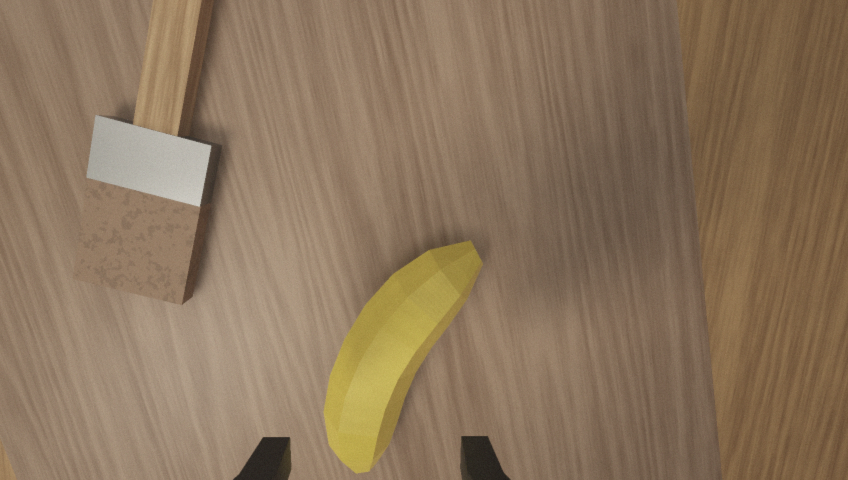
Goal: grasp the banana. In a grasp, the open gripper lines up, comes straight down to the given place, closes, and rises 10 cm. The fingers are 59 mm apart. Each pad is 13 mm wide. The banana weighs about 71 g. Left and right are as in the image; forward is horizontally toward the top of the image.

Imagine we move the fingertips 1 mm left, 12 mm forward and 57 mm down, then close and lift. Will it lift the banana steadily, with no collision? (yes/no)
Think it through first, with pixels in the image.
Open fingertips: (313, 354) and (445, 354)
Their height above the table: 13 mm
Way in: clear.
The fingers overlap it by 18 mm from their tips.
Width at the pads: 42 mm
Once gripped, the pads press on it about 10° from head-on.
Weight: about 71 g
Center of mass: (388, 358), 3 mm horizontally from the middle of where it's gripped
The pads can hold that.
Answer: yes

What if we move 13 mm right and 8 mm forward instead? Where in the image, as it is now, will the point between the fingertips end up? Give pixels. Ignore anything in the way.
(413, 431)

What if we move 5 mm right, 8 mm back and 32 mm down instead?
(393, 422)

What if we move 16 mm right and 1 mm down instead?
(422, 449)

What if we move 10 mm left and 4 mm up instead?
(346, 461)
